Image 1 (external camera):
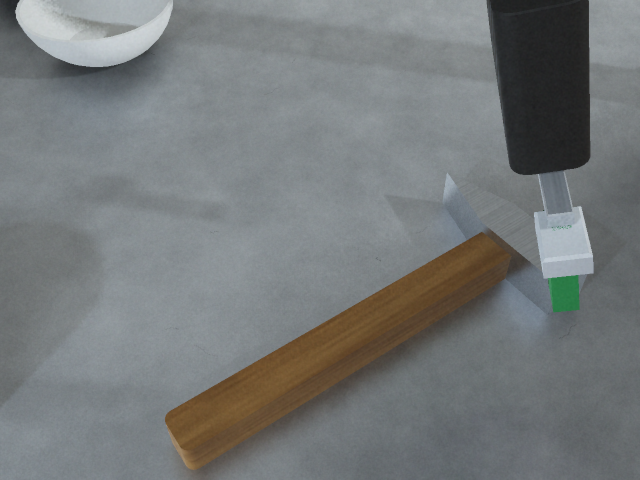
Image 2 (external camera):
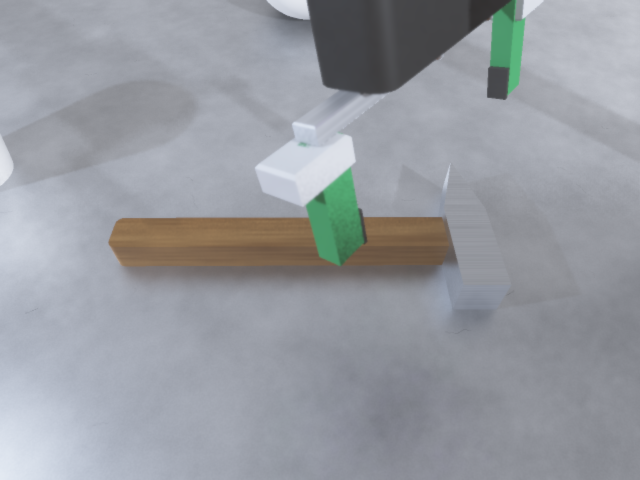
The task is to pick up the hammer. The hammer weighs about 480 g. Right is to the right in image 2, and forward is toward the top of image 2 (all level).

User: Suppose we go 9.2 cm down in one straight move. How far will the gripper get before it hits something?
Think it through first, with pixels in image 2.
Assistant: Path of the gripper's tip: [437, 158] to [402, 284]
Height above the table: 11.0 cm to 1.7 cm
After 8.3 cm, a finger hits the hammer at [447, 215].
Answer: About 8.3 cm
